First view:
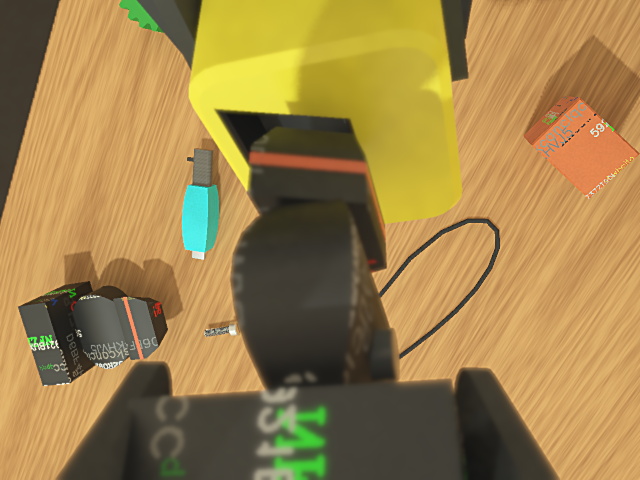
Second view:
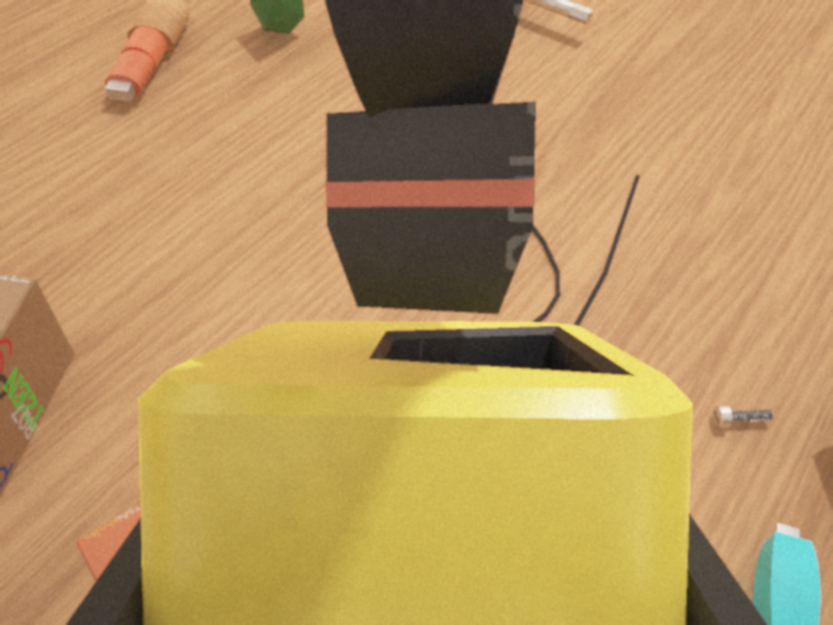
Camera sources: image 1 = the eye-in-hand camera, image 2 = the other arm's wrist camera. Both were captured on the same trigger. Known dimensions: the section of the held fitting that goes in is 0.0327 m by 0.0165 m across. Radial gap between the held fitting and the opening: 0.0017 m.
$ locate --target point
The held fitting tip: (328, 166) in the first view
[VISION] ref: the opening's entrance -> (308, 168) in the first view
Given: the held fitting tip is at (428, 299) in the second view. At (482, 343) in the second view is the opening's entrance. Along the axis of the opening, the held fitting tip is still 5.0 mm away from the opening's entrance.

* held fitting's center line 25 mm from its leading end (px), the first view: (327, 291)
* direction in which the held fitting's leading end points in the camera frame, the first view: [0.01, -0.85, 0.52]
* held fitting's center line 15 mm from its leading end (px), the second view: (430, 141)
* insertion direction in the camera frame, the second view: [-0.01, 1.00, 0.08]
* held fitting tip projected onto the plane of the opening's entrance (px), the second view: (428, 350)
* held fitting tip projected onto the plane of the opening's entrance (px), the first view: (328, 144)

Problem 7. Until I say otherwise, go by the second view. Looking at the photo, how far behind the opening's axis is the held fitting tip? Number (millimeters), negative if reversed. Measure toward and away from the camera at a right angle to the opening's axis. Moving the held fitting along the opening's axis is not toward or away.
-6

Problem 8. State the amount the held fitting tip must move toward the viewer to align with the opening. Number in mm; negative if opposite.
-6

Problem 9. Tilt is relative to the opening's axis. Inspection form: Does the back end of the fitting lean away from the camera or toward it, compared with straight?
The back end leans 2° toward the camera.

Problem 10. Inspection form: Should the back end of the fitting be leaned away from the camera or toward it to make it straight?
The back end should be leaned 2° away from the camera.

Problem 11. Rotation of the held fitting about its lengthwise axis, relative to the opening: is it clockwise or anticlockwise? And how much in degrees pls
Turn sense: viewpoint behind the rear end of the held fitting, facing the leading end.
clockwise, 1 deg

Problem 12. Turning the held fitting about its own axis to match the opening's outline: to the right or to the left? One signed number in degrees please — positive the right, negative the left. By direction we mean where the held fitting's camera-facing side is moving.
1

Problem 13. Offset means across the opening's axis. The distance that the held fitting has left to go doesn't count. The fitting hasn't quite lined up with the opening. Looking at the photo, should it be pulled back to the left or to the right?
It should be pulled back to the right.

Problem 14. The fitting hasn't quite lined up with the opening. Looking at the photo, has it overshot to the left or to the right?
It has overshot to the left.
